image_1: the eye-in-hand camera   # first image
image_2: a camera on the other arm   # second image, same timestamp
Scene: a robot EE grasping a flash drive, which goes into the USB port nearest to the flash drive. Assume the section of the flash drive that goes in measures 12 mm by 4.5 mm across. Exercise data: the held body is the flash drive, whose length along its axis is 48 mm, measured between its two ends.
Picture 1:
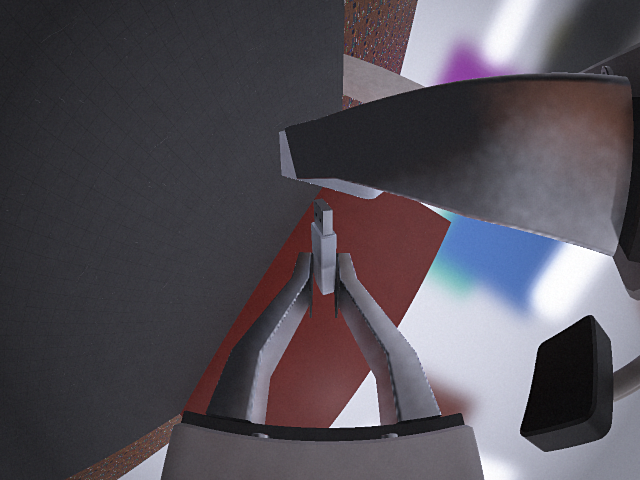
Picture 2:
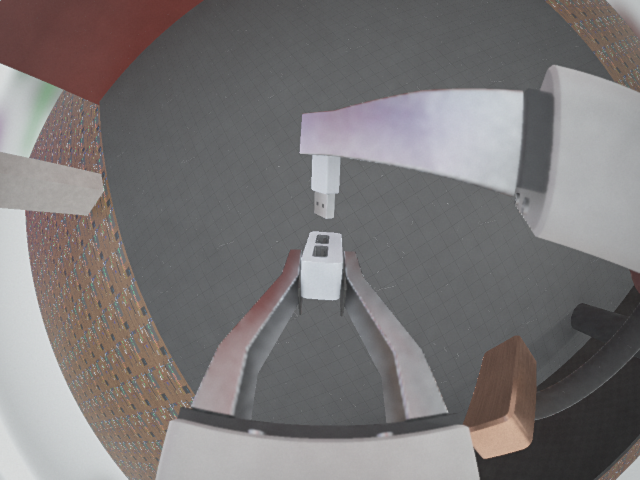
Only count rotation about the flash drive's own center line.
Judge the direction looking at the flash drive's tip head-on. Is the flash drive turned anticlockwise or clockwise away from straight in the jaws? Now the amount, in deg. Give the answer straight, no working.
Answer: 21° anticlockwise

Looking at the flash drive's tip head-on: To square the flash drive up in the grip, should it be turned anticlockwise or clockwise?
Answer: clockwise

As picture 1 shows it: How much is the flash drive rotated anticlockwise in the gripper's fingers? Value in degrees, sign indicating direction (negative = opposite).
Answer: +21
